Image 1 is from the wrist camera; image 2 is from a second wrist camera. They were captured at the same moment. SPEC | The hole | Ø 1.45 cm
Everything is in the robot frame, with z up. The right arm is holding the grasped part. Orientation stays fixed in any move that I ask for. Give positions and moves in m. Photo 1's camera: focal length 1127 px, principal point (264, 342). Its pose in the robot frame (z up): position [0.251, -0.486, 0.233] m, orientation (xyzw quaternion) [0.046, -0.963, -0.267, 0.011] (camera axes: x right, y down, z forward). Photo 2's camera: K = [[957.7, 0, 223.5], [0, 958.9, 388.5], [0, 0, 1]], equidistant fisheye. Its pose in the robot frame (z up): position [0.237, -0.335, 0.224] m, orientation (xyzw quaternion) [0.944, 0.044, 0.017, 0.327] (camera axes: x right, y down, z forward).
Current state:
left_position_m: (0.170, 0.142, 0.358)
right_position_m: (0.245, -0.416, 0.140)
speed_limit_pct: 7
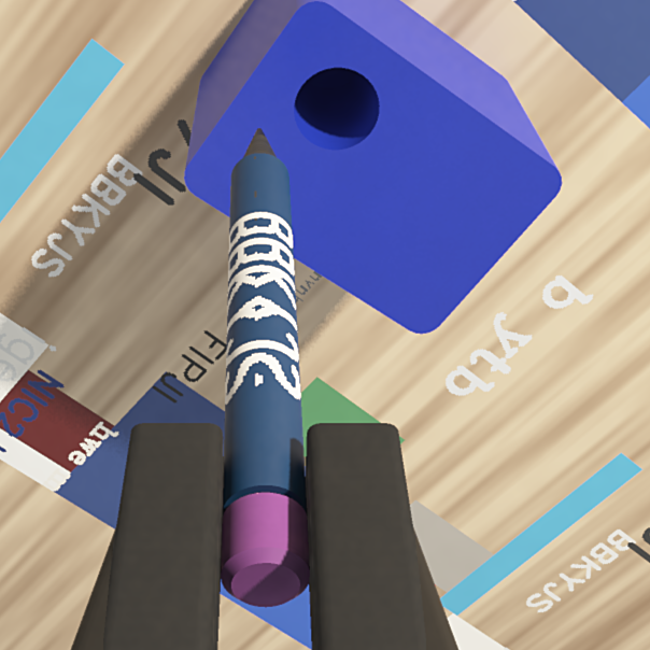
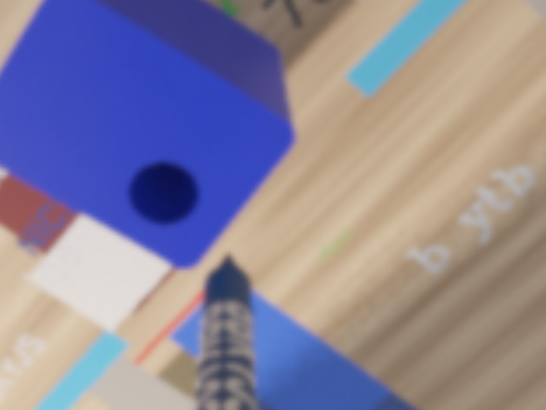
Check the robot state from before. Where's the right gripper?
(0.245, -0.416, 0.140)

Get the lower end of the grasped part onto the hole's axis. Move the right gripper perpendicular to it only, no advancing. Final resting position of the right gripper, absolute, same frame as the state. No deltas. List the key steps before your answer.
Now at (0.245, -0.416, 0.140)
Move by (-0.013, 0.002, 0.000)
x: 0.245 - 0.013 = 0.232
y: -0.416 + 0.002 = -0.414
z: 0.140 + 0.000 = 0.140
Answer: (0.232, -0.414, 0.140)
